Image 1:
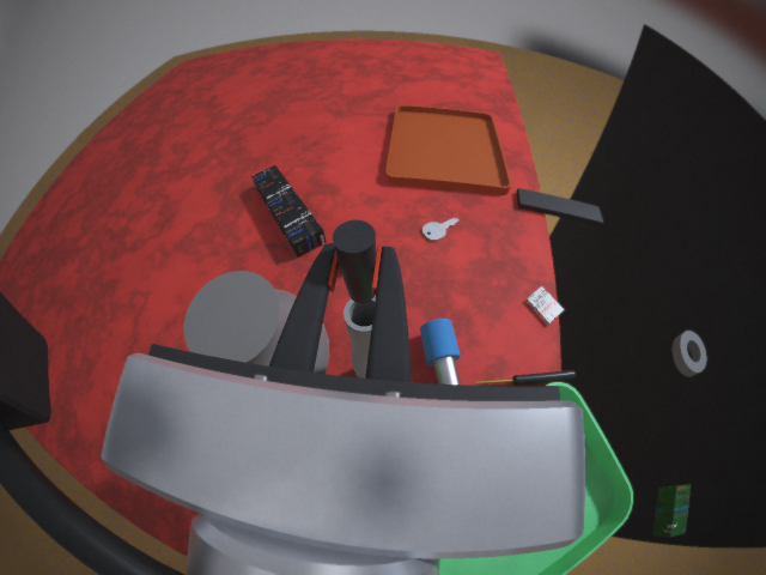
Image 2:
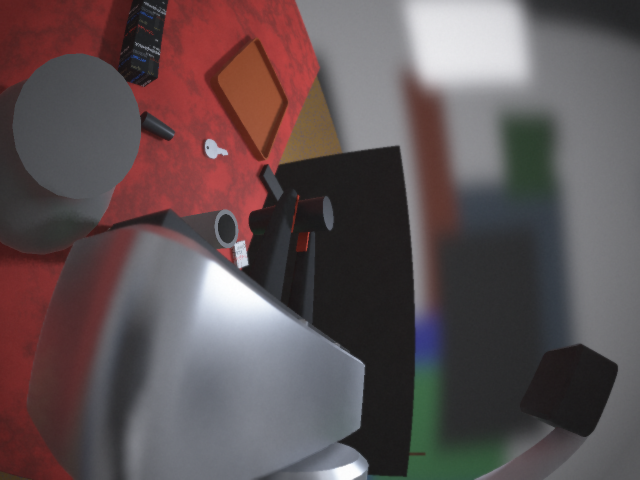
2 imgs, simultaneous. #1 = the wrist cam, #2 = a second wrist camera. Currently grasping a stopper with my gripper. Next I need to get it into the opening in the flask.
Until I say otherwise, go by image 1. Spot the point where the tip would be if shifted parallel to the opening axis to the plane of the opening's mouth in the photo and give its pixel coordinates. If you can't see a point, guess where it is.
(364, 309)
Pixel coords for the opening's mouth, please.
(364, 312)
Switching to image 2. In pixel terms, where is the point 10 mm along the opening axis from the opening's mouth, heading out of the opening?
(243, 226)
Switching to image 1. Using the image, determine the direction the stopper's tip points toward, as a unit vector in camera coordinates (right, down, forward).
[0.03, 0.53, 0.84]
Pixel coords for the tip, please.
(362, 291)
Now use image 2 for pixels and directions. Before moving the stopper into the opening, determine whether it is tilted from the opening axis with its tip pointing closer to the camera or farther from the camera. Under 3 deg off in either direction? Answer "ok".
ok
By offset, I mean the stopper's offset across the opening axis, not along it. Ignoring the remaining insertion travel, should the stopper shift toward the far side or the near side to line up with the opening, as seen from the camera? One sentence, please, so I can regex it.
It should shift toward the near side.
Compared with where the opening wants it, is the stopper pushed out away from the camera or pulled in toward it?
Pushed out
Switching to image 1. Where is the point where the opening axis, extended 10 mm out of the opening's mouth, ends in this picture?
(362, 301)
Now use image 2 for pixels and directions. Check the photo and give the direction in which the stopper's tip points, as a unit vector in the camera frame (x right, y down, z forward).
[-0.94, 0.09, 0.32]
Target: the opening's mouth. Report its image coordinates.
(227, 228)
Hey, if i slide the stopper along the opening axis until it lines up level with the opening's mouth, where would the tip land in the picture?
(228, 226)
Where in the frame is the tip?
(255, 222)
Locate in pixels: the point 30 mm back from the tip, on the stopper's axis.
(316, 214)
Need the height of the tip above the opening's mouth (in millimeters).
16.0 mm
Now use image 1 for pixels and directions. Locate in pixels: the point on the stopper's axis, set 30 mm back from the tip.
(355, 245)
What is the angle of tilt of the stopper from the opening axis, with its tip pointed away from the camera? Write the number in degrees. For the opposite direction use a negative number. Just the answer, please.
-0.7
